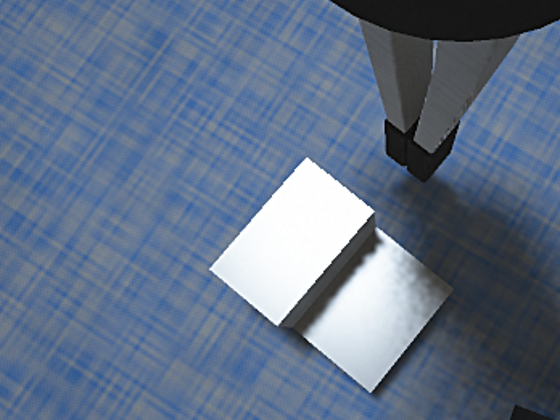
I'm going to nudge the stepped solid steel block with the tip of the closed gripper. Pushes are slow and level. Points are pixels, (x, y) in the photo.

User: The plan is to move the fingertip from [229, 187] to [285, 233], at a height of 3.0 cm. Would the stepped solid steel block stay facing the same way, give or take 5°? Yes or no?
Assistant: Yes
